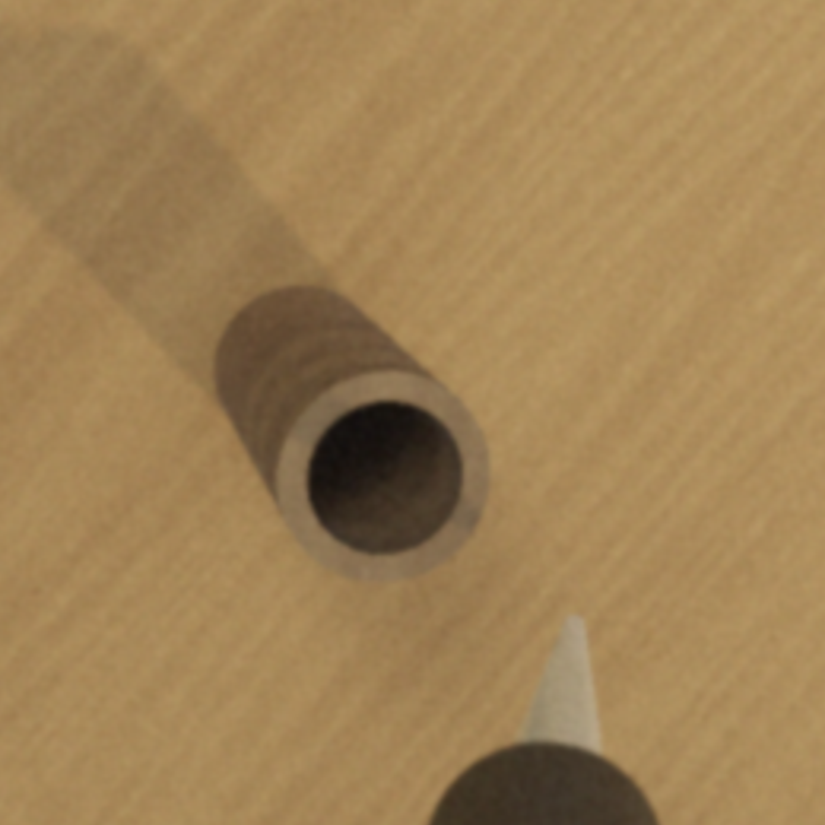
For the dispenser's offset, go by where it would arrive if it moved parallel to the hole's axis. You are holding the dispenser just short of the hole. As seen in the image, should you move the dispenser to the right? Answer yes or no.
No
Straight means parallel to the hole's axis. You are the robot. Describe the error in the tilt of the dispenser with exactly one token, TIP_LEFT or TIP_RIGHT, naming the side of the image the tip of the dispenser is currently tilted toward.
TIP_RIGHT
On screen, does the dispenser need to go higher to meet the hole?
Yes
